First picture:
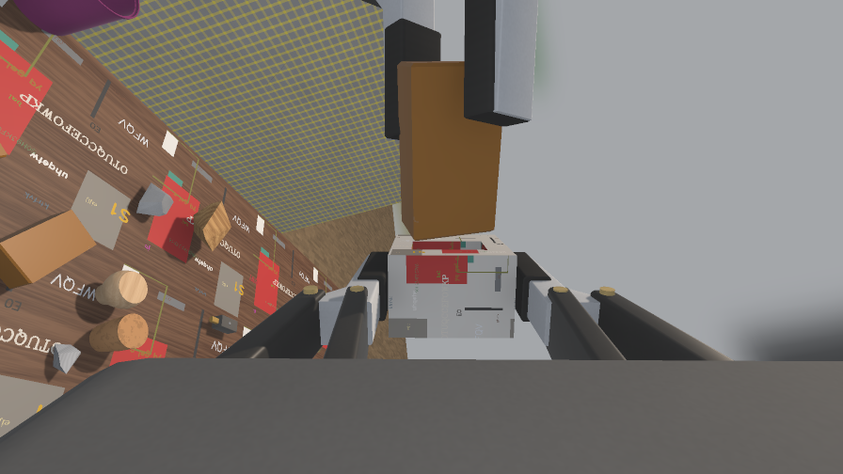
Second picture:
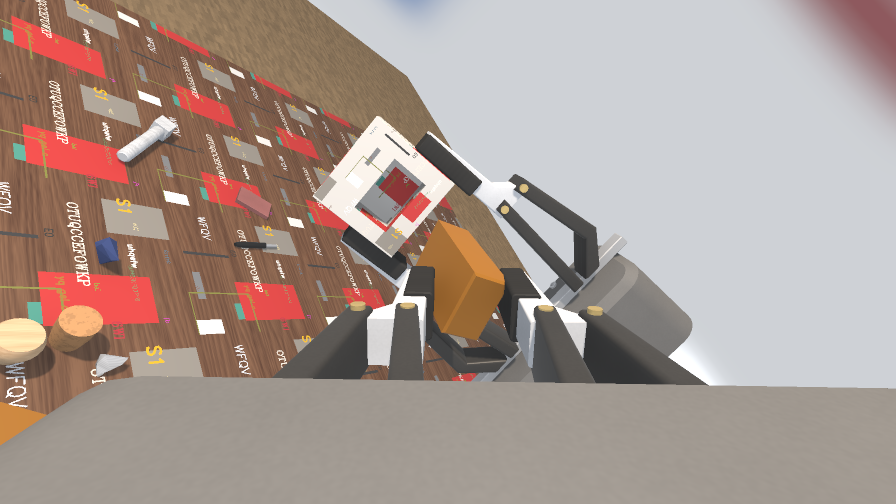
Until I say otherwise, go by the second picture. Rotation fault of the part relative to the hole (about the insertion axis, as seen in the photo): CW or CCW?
CCW

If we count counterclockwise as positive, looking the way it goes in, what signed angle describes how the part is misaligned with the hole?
16°

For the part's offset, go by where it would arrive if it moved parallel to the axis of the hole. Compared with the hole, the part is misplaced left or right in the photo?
Right

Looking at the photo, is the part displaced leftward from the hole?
No

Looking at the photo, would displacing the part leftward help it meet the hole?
Yes

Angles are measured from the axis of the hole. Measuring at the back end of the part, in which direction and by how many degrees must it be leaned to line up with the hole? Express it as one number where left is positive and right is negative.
+11°

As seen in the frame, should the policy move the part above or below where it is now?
Above

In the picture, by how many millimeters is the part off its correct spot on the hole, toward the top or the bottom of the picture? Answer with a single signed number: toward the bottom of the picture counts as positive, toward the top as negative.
+24.8 mm

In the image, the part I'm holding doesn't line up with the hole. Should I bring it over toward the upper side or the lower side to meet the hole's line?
upper

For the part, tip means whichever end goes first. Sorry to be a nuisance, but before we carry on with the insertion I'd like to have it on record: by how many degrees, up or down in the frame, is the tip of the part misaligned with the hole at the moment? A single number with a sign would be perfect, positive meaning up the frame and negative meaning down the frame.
+10°

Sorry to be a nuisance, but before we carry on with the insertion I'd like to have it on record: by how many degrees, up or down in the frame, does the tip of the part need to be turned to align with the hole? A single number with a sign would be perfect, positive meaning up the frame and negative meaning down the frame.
-10°

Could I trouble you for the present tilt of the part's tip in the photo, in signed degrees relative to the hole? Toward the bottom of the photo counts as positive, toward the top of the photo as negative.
-10°

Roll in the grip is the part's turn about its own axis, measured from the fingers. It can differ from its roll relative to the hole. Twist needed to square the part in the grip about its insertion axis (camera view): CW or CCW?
CCW

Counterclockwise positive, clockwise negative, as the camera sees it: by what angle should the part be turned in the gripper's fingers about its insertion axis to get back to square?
26°
